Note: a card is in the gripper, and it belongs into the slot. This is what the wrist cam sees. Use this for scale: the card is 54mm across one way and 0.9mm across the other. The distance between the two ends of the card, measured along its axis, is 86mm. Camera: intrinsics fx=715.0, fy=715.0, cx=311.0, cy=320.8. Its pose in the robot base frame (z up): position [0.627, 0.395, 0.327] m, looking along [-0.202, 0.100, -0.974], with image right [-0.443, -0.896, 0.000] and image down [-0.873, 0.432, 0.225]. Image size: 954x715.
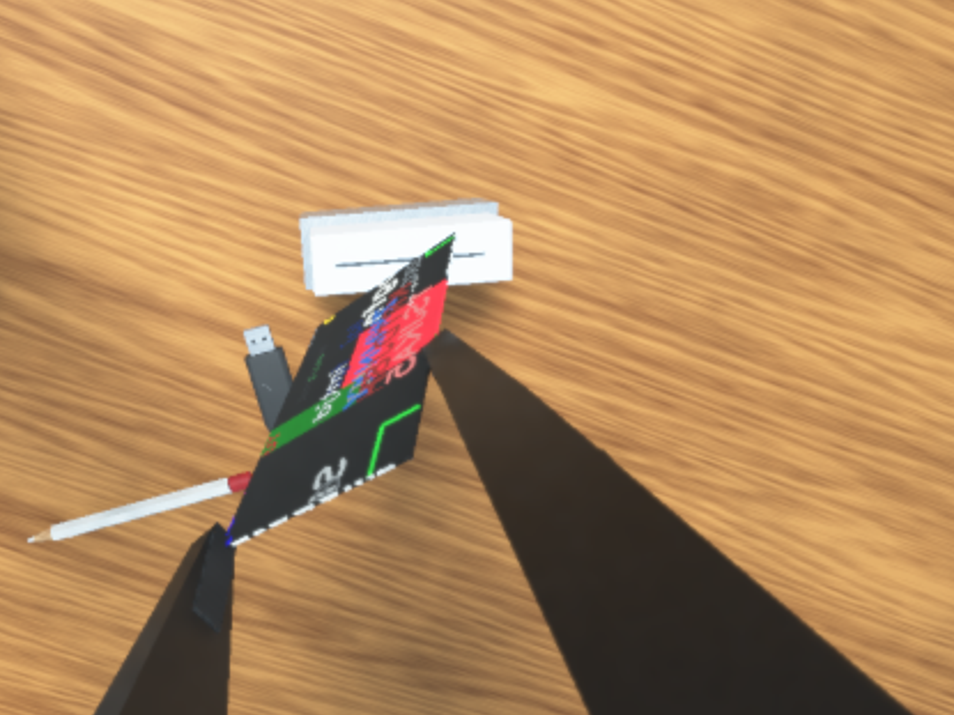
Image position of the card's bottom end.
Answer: (382, 282)

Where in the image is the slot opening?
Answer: (410, 260)

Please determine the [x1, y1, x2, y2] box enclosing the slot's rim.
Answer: [337, 252, 482, 268]

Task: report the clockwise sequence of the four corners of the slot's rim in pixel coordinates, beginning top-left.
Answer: (337, 264), (482, 252), (482, 256), (338, 268)

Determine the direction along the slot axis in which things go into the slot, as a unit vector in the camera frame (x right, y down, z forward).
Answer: [0.00, -0.23, 0.97]

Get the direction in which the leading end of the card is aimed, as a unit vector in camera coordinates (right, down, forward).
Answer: [0.25, -0.56, 0.79]

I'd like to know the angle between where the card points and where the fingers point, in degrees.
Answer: 26.2

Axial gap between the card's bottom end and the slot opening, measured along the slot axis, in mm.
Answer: Can't tell exactly from nearly end-on: roughly 33 to 60 mm. A side view would settle it.

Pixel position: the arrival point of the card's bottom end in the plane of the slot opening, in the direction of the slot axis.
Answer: (367, 256)

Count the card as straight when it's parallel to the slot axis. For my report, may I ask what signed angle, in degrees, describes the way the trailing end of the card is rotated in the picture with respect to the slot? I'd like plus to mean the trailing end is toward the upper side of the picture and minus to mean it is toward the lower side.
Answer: -21.2°

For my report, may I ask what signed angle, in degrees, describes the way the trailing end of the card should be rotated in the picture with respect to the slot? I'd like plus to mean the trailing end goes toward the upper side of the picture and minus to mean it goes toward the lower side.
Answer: +21.2°

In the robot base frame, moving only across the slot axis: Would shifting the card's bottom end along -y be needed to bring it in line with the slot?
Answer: yes

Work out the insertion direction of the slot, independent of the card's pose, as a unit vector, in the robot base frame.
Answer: [0.00, 0.00, -1.00]

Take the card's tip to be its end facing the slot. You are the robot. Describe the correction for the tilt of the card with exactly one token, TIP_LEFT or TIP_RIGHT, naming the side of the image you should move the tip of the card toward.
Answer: TIP_LEFT

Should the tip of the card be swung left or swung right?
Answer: It should be swung left.

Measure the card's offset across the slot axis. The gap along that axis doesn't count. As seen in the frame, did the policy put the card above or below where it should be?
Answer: Above

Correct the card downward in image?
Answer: Yes

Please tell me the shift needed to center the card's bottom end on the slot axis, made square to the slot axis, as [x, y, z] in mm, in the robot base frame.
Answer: [-8.0, -13.2, 0.0]

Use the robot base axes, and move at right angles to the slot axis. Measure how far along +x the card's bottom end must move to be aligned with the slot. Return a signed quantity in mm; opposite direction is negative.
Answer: -8

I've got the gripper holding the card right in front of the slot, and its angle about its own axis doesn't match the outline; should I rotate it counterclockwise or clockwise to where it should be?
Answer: Rotate it 37.6° clockwise.

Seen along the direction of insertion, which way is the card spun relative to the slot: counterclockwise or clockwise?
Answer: It's spun counterclockwise.
